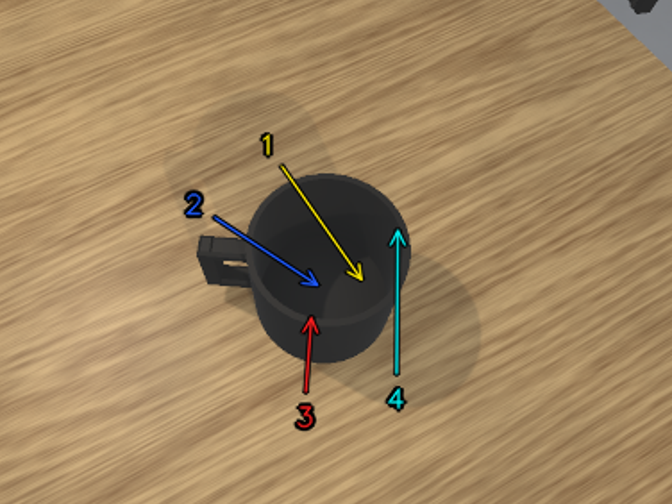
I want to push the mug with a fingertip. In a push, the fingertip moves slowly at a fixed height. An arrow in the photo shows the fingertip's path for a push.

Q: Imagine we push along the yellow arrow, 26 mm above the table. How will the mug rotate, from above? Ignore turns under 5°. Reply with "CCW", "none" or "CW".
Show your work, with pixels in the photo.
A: The push goes from [281, 166] to [361, 279].
In the photo, it goes mostly down.
The center of mass is at [314, 276].
The push's line passes right of the center of mass.
Pushing down, right of the center of mass, turns it clockwise.
Answer: CW
